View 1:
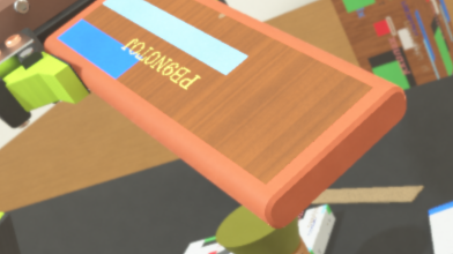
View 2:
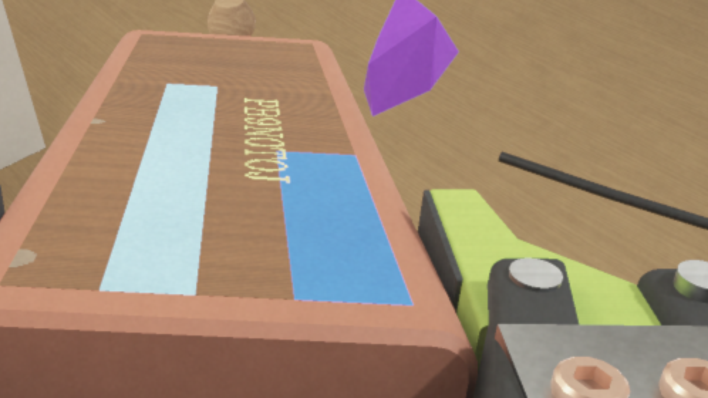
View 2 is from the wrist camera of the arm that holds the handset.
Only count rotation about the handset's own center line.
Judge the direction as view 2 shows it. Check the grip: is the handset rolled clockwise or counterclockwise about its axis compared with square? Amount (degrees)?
2° clockwise
